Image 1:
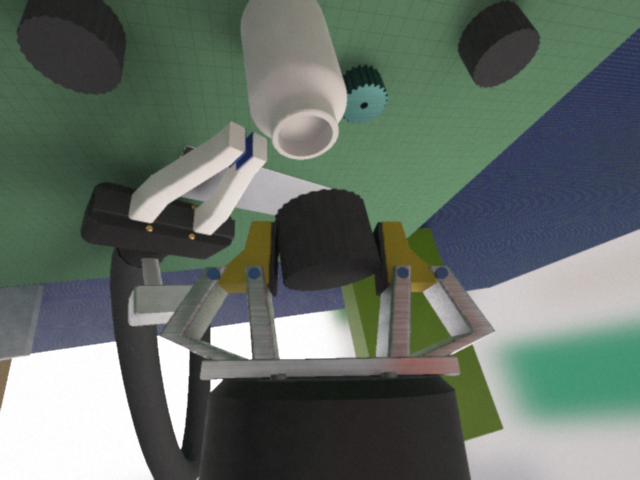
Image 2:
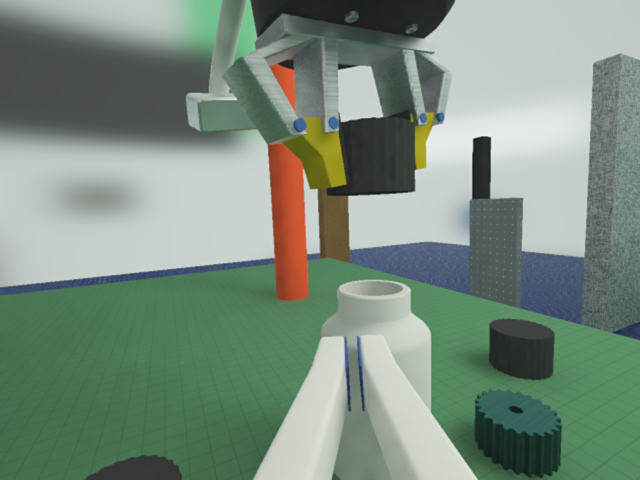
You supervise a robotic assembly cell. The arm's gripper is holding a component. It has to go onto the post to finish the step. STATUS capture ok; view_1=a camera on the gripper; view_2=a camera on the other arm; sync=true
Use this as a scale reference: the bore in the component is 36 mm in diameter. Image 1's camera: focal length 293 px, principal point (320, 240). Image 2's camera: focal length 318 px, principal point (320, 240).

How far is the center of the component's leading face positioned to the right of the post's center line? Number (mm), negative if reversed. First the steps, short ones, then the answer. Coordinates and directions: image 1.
Leading end at (320, 214), post at (305, 137)
Gap along the axis ≈ 44.7 mm
Pushed straight on, it lands at (304, 137)
Its miss has a component of 1.3 px left
Scale that way ≈ 1.98 px/mm
Offset = 1.3 / 1.98 = 0.7 mm
=> -0.7

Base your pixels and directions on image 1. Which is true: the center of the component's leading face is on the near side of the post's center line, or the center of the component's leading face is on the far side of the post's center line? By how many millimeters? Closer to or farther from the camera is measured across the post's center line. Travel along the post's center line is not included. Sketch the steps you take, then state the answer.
Image 1: leading end at (320, 214), post at (305, 137)
Image 2: leading end at (370, 193), post at (373, 287)
Let g be the gap along the axis, d the offset away from image 1's camera, and s the offset to the right in image 1
s ≈ -0.7 mm
In image 1 it looks 32.9 mm out along the axis: 0.74 g + 0.68 d = 32.9
In image 2 it looks 43.2 mm out along the axis: 0.97 g - 0.15 d + 0.2 s = 43.2
Solving: g = 44.6 mm, d = -0.2 mm
=> 0.2 mm to the near side

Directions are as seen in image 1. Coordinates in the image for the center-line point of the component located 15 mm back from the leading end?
(326, 245)

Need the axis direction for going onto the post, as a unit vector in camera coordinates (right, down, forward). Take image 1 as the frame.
[-0.18, -0.90, 0.39]

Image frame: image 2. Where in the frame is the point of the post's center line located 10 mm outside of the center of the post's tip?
(372, 267)

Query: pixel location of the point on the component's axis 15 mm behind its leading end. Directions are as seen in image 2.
(369, 160)

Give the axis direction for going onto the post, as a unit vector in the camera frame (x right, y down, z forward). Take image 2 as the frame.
[0.04, 0.99, 0.10]

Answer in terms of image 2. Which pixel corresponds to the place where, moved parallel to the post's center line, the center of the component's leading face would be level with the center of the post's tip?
(372, 288)
